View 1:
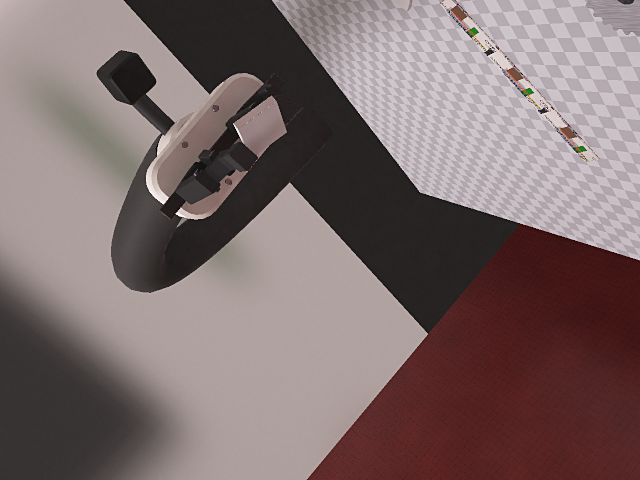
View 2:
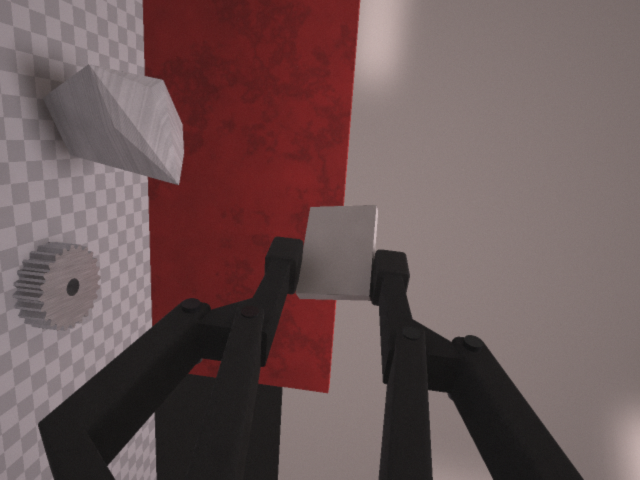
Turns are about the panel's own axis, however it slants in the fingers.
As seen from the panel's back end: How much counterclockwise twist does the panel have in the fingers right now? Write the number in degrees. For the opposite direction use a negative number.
15

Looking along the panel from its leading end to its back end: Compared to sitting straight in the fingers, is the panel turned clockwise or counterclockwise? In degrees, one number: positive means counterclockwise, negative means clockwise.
-15

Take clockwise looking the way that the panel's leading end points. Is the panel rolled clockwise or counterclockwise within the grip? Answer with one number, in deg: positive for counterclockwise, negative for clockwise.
15

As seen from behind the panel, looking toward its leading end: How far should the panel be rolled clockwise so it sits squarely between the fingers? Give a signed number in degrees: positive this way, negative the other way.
15
